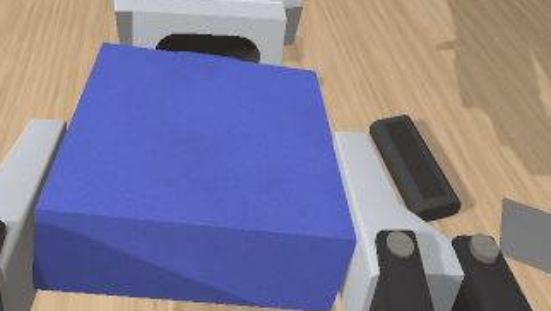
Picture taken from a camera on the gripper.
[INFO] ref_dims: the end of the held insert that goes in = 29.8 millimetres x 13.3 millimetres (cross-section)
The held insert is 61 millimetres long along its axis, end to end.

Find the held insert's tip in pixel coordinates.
[207, 69]
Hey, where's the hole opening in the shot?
[207, 56]
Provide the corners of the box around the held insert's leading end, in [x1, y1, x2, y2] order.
[165, 51, 248, 87]
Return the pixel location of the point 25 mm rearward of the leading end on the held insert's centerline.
[203, 129]
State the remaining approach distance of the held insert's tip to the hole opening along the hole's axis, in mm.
7.1 mm
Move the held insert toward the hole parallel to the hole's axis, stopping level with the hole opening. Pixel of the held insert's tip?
[207, 56]
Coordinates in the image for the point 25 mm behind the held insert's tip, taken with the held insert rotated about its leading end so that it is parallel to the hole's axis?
[203, 129]
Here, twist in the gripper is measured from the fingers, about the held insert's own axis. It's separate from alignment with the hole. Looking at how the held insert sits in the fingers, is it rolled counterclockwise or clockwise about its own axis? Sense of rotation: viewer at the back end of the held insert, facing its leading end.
Clockwise
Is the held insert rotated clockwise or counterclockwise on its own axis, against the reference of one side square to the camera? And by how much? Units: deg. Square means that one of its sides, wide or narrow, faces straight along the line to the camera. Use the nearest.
6 degrees clockwise
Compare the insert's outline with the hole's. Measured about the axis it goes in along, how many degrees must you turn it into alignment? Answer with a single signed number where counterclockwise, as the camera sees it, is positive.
+6 degrees
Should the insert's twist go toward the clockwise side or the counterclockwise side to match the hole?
counterclockwise
